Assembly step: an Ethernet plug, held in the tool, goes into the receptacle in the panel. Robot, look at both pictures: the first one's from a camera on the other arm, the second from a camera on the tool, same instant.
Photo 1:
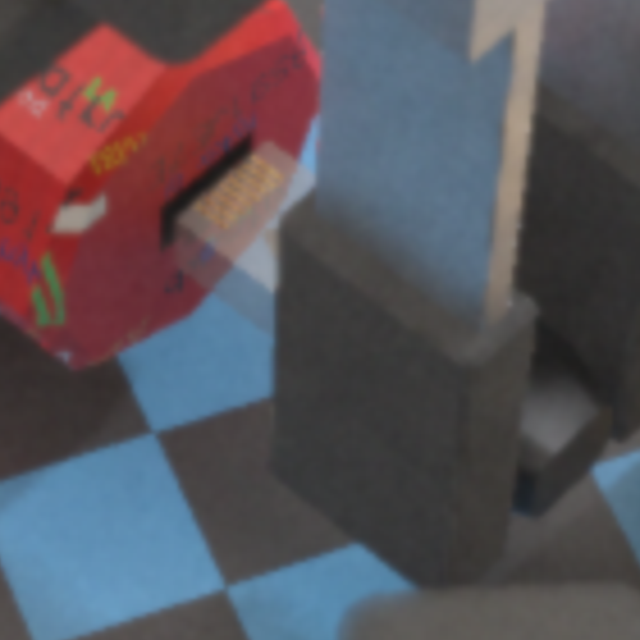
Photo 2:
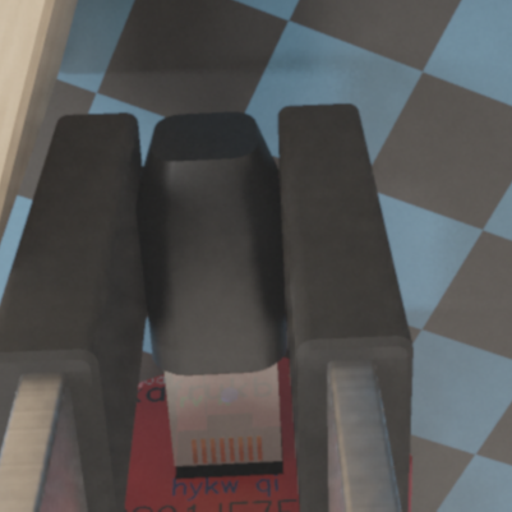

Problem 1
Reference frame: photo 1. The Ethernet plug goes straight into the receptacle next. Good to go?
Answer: Yes. It's lined up and straight, so push it straight in.
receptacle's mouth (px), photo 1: (206, 191)
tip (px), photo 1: (220, 201)
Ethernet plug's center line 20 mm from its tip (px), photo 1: (395, 331)
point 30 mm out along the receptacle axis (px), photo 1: (470, 389)
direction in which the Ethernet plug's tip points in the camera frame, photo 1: [-0.73, -0.55, 0.41]
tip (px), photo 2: (228, 441)
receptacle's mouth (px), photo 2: (229, 452)
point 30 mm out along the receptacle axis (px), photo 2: (213, 229)
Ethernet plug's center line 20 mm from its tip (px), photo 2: (217, 296)
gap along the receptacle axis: 1.6 mm
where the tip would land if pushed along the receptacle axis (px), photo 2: (229, 452)
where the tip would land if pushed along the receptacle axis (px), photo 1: (206, 191)
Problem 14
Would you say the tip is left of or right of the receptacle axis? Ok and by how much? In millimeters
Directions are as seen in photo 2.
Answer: 0.0 mm
